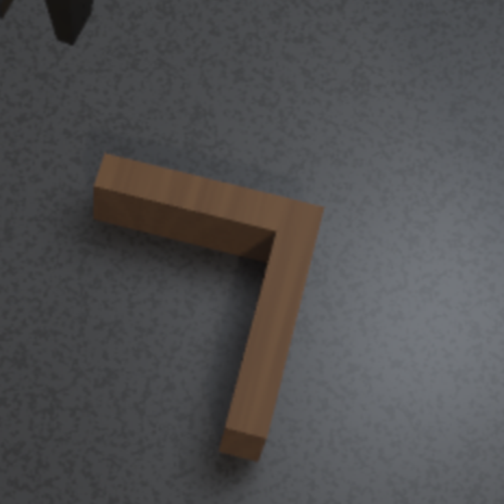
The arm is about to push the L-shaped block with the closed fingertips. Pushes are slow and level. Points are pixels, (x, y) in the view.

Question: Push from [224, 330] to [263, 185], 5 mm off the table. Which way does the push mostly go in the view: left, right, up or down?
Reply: up

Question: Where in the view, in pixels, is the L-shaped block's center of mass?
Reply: [235, 276]

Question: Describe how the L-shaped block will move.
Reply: It slides along with almost no turn.
